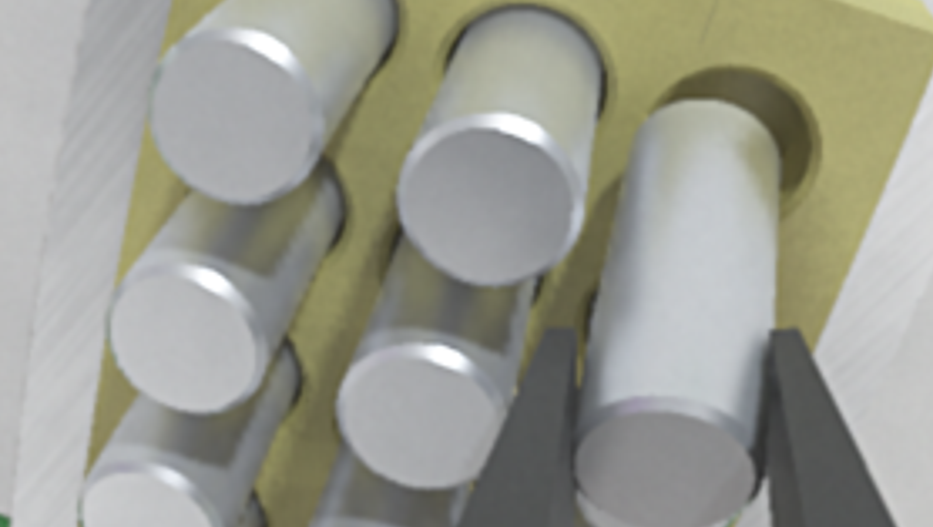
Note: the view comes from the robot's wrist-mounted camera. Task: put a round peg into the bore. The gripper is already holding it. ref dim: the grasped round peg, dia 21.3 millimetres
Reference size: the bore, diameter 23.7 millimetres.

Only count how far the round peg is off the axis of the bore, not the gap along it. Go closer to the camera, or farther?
Farther.
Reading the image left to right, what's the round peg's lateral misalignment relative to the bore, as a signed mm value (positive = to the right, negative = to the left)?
-3.8 mm
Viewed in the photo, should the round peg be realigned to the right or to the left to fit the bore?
Right
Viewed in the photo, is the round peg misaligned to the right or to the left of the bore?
Left
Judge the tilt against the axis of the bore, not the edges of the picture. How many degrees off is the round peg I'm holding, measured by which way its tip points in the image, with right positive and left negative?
6.8°
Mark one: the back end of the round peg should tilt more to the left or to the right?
right
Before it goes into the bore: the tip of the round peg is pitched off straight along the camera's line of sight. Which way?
Toward the lens
